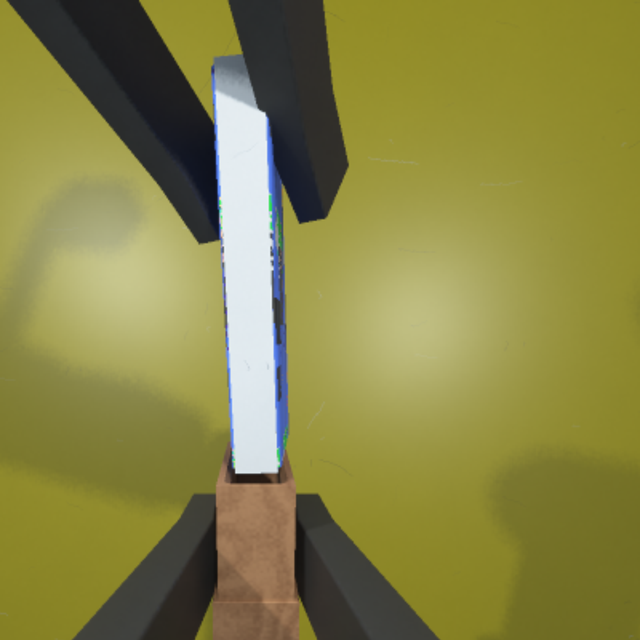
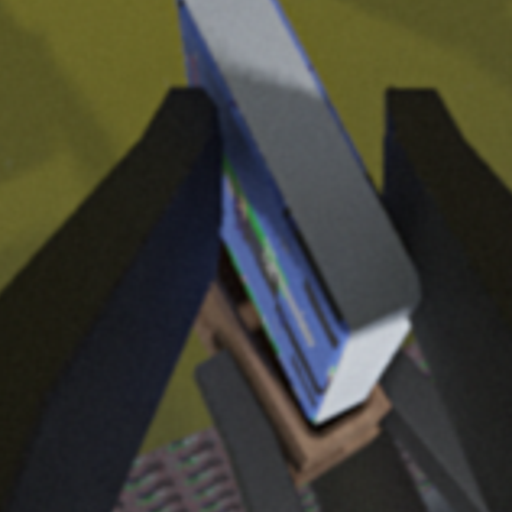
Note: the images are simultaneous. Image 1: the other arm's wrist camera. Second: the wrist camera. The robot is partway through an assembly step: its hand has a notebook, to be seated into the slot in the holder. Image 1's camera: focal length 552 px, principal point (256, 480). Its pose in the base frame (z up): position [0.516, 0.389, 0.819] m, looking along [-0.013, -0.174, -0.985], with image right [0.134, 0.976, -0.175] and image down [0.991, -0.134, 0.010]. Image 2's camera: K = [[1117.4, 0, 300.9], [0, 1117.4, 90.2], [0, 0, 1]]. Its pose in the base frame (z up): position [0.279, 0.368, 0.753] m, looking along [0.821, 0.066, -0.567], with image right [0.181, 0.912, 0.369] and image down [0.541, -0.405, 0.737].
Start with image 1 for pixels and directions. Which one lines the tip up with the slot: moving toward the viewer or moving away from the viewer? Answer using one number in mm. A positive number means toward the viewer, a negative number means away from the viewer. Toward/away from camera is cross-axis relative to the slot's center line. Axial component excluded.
0.9
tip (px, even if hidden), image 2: (281, 290)
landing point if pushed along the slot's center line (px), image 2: (281, 293)
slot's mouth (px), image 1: (256, 459)

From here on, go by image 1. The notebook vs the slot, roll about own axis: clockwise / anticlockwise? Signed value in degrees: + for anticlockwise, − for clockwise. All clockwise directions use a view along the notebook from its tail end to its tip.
-5
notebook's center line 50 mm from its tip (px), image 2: (287, 226)
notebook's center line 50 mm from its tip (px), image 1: (258, 286)

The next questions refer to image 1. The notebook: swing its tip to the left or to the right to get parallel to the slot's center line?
left

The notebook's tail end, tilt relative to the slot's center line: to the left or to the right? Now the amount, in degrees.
left, 2°
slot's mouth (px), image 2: (272, 303)
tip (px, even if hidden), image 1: (264, 451)
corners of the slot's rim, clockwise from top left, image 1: (236, 443), (275, 443), (282, 482), (229, 482)

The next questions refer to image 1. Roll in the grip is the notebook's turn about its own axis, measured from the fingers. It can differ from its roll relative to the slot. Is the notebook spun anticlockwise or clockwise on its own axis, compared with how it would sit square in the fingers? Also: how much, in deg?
anticlockwise, 26°
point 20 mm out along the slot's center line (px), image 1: (256, 397)

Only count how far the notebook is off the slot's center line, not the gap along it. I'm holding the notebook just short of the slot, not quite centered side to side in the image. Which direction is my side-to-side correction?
Leftward.

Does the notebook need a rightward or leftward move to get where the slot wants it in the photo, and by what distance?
Leftward, 2.8 mm
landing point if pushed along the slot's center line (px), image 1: (264, 459)
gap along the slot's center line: 2.6 mm

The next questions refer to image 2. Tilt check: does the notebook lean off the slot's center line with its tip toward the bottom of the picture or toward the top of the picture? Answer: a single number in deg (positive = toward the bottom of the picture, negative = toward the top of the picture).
-1

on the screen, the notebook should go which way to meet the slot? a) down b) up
a
